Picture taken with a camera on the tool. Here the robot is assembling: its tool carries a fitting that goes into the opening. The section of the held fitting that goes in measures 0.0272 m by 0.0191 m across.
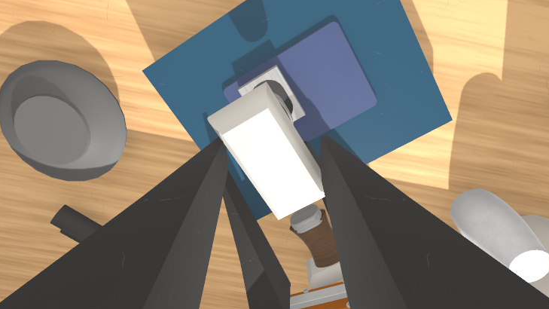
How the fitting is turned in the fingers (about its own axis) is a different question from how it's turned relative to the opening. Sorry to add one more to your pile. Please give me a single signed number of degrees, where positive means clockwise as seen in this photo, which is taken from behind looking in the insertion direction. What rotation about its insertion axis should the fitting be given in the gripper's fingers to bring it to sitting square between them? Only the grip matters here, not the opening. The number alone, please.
30.8
